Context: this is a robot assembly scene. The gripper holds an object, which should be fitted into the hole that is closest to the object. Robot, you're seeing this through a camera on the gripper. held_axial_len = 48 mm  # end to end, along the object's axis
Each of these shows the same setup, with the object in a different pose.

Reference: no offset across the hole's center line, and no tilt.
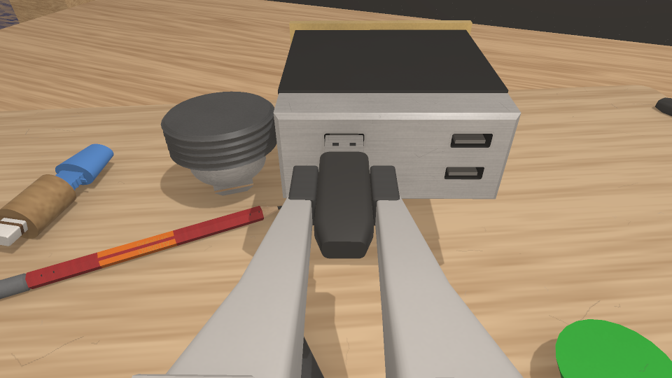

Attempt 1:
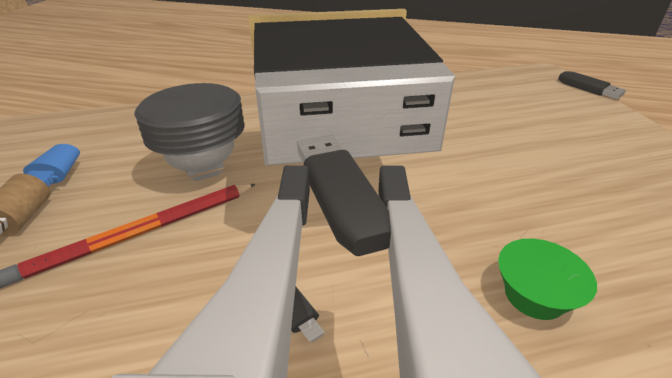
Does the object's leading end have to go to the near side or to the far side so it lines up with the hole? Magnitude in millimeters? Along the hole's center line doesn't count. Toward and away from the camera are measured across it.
4 mm to the far side
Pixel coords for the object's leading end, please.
(315, 143)
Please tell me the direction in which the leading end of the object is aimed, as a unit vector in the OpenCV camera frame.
[-0.32, -0.58, 0.75]

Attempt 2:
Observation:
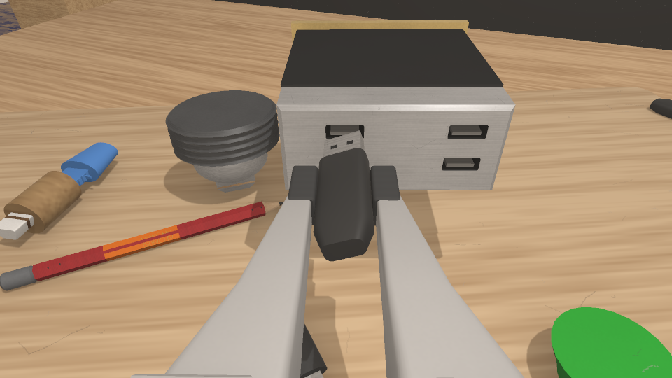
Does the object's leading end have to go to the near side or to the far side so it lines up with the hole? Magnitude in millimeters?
0 mm
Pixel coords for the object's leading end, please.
(344, 140)
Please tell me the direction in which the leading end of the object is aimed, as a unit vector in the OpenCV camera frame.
[0.02, -0.62, 0.78]

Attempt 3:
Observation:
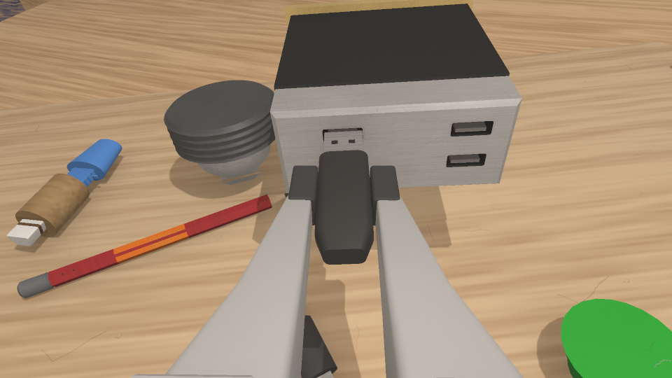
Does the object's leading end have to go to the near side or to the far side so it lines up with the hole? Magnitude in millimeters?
0 mm
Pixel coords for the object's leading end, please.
(343, 136)
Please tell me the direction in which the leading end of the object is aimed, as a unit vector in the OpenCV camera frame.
[0.01, -0.68, 0.73]

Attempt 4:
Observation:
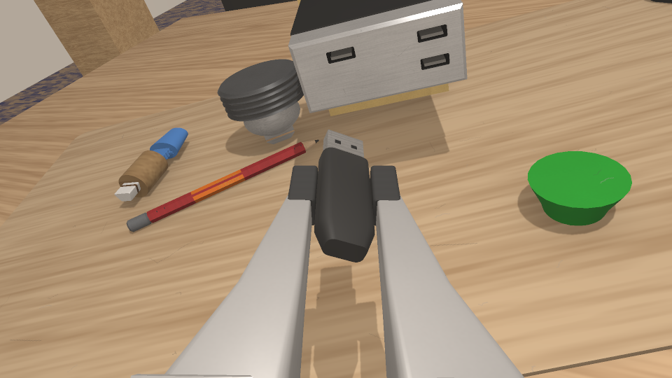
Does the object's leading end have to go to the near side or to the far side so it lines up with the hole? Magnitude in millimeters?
2 mm to the near side
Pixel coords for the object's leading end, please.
(343, 140)
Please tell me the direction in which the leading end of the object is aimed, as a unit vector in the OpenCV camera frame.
[0.00, -0.63, 0.78]

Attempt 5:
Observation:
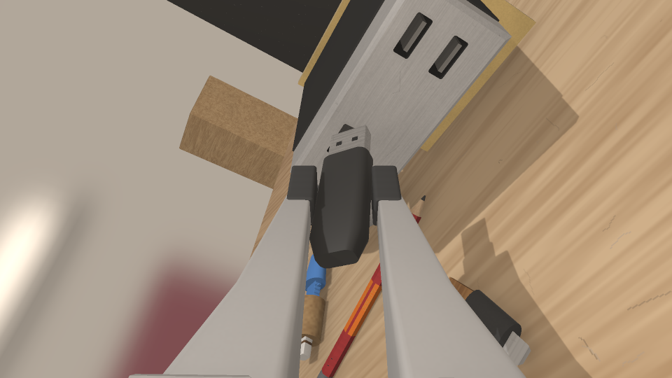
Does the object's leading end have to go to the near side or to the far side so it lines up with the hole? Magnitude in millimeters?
7 mm to the far side
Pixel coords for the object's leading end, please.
(351, 135)
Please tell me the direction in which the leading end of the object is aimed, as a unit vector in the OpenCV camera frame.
[0.10, -0.71, 0.70]

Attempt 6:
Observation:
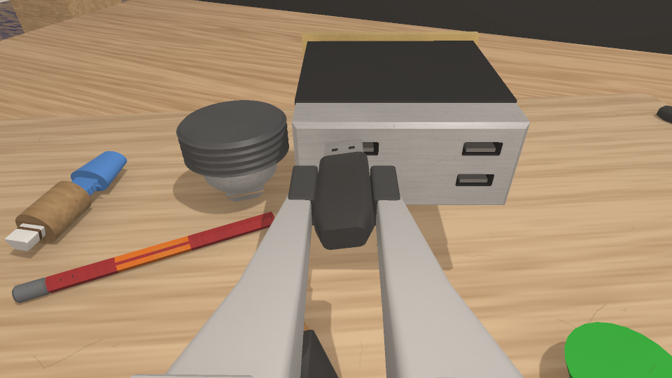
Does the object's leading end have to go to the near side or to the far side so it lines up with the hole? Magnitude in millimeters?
3 mm to the far side
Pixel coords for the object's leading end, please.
(344, 147)
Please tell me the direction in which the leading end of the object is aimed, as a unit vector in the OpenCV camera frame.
[0.02, -0.52, 0.86]

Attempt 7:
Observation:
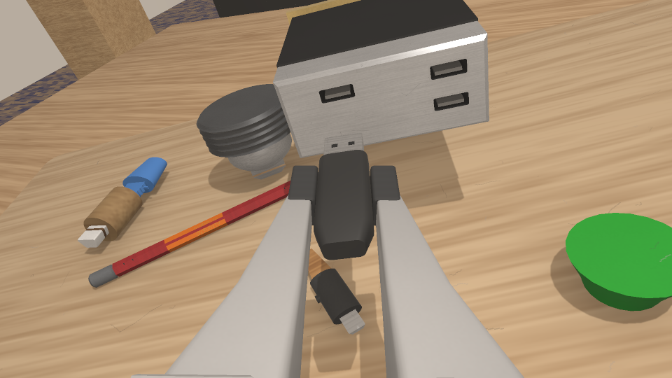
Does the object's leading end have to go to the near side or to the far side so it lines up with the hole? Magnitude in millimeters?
3 mm to the near side
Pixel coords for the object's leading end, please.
(344, 140)
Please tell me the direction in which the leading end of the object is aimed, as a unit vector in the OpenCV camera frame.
[0.02, -0.62, 0.78]
